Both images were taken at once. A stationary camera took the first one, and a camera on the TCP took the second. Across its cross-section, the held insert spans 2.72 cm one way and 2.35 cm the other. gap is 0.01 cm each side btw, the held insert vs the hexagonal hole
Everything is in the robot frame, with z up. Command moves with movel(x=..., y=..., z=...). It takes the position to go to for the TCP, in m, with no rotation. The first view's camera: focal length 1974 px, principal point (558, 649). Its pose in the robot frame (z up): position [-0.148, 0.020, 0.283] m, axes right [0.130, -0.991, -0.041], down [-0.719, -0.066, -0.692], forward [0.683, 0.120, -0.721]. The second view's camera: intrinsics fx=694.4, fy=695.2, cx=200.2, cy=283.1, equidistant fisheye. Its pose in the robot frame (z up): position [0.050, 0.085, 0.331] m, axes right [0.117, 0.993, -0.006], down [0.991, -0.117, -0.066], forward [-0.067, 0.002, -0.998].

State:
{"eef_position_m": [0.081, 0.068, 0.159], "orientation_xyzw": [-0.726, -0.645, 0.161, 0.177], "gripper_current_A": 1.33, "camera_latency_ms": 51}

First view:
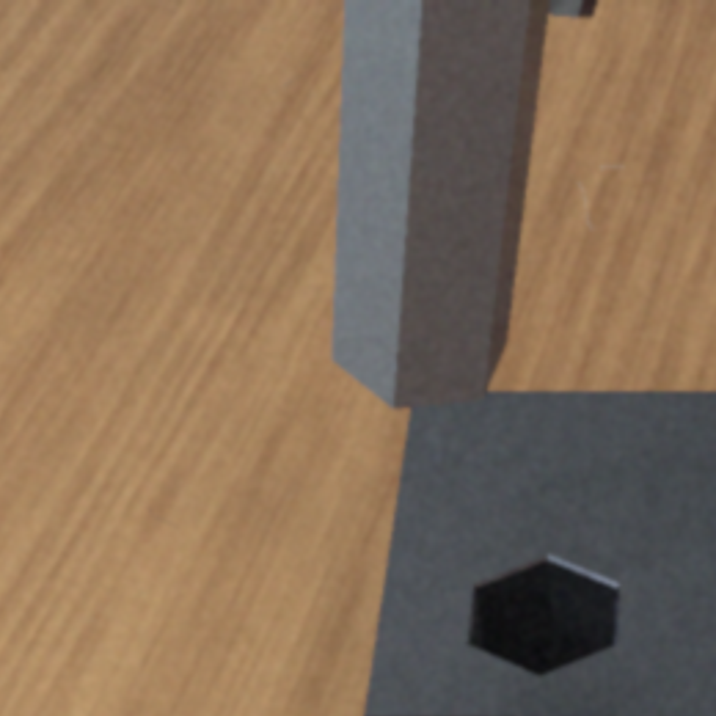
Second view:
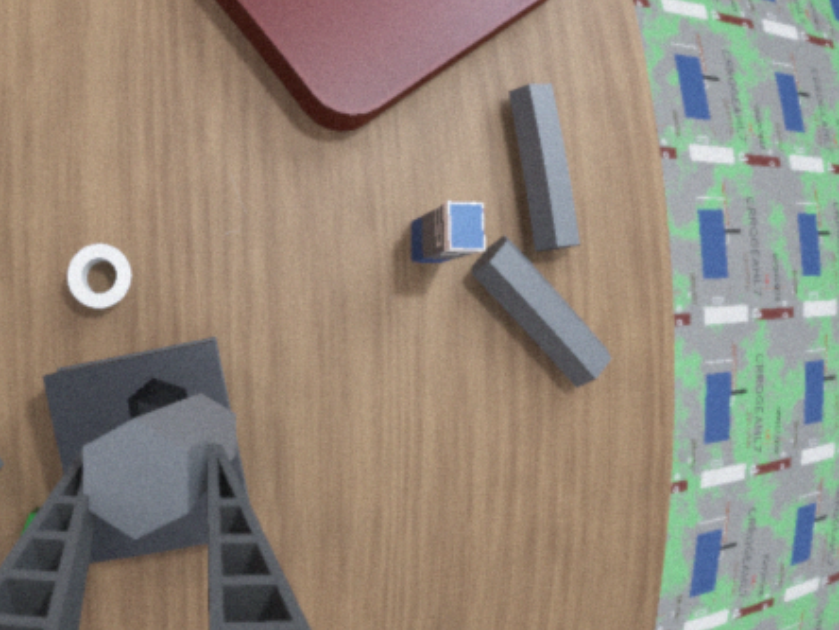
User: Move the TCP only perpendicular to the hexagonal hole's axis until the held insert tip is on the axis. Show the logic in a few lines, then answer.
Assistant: Now at [0.081, 0.068, 0.159]
Move by [-0.003, -0.017, 0.000]
x: 0.081 - 0.003 = 0.078
y: 0.068 - 0.017 = 0.051
z: 0.159 + 0.000 = 0.159
So: movel(x=0.078, y=0.051, z=0.159)

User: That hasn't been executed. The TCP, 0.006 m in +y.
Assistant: movel(x=0.081, y=0.074, z=0.159)
